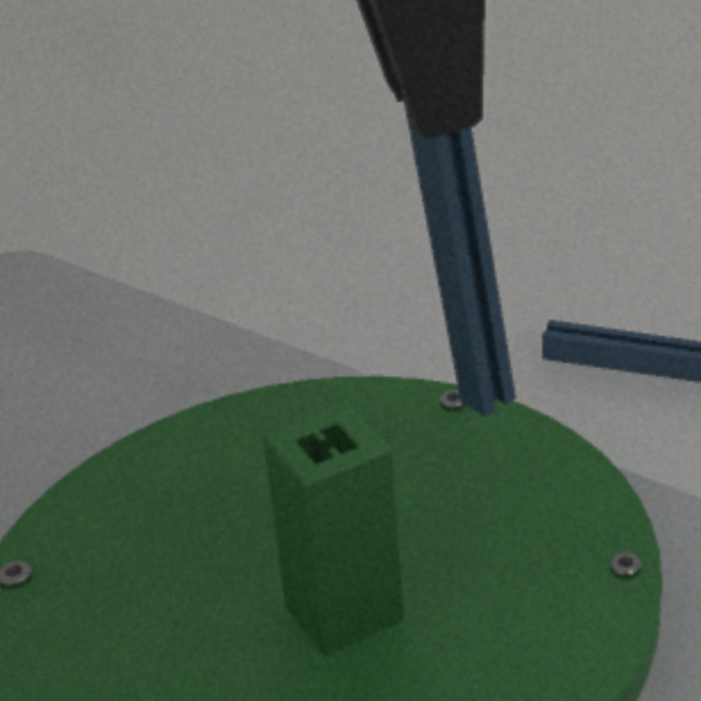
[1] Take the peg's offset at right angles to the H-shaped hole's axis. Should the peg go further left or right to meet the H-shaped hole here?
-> left
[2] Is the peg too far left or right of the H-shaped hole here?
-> right
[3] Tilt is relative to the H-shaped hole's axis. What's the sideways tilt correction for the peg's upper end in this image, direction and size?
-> Right, 6°
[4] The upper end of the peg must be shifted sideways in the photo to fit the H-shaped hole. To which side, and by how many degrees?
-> Right, 6°
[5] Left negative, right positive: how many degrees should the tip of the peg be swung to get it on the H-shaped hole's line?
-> -6°
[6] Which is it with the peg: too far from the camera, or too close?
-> Too far from the camera, 5.4 mm.
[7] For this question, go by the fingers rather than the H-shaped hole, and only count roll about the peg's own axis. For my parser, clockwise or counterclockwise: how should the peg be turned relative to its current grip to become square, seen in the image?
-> clockwise
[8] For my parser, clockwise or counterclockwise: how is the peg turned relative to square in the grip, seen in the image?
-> counterclockwise
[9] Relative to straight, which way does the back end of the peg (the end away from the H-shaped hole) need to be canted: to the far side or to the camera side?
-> Camera side
